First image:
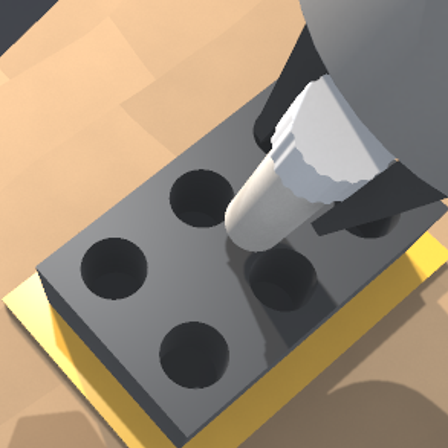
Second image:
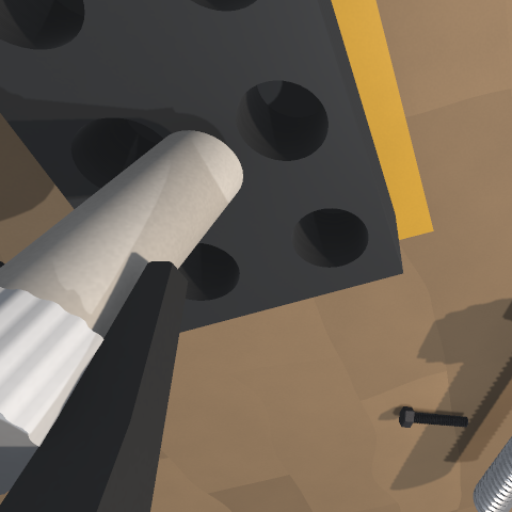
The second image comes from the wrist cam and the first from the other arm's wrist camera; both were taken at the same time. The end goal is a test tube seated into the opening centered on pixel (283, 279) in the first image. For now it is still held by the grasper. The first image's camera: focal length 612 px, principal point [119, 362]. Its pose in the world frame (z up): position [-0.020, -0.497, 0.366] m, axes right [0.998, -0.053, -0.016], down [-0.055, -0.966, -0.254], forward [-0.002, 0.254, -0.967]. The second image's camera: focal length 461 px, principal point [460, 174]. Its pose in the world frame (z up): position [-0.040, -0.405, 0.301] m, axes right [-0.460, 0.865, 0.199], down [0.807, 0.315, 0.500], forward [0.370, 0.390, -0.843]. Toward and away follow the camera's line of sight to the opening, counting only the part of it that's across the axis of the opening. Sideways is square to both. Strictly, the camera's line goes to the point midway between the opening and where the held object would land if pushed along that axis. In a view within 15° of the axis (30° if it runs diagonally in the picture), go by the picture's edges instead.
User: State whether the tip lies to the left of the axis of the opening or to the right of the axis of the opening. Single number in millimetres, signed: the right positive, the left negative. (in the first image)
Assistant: -15
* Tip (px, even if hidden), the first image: [254, 222]
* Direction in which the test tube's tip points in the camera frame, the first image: [-0.08, 0.08, 0.99]
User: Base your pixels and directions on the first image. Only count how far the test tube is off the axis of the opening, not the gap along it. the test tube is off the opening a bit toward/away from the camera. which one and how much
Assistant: away, 9 mm
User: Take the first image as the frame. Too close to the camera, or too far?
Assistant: Too far.
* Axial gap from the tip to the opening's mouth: 6 mm
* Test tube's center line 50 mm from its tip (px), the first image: [326, 148]
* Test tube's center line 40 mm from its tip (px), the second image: [67, 302]
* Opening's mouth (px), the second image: [125, 159]
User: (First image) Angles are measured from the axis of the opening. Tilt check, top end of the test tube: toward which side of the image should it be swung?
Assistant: Left
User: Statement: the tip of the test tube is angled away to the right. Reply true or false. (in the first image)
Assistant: false
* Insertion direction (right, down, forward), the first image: [0.02, 0.25, 0.97]
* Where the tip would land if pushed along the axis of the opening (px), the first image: [249, 232]
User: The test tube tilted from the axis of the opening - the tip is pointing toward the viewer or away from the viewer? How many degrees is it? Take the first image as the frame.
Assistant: Away, 6°
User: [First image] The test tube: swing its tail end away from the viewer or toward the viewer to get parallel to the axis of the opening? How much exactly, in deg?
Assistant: Away, 6°
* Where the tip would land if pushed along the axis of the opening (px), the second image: [210, 152]
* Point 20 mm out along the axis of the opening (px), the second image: [80, 209]
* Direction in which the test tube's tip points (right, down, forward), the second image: [0.00, -0.51, 0.86]
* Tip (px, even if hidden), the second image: [202, 165]
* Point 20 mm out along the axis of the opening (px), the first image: [301, 250]
